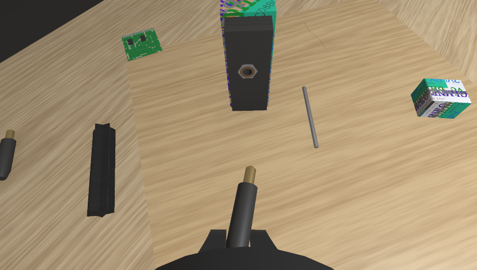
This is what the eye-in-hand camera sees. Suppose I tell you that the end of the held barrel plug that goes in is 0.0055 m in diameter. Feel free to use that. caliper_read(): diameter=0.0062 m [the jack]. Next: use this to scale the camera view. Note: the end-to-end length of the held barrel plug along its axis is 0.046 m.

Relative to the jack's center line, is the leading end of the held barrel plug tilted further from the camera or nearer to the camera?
further

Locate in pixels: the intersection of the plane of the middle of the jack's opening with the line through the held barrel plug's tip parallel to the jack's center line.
(248, 70)

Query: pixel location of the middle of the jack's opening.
(247, 72)

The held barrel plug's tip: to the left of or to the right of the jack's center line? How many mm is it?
right, 1 mm

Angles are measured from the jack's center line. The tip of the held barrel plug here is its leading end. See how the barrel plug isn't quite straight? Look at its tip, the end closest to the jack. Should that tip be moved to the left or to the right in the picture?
Left

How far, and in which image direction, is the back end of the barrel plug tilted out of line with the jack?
10° to the left

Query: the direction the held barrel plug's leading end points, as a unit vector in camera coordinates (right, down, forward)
[0.19, -0.78, 0.60]

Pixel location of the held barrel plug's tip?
(251, 167)

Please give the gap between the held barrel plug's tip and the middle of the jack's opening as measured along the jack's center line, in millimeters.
71 mm
